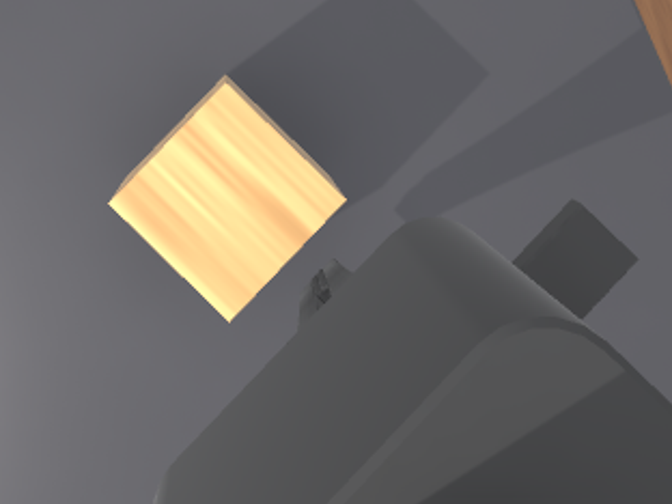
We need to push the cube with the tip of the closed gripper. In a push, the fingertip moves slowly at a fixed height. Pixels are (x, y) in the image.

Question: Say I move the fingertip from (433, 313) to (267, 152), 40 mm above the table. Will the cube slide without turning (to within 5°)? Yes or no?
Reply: No
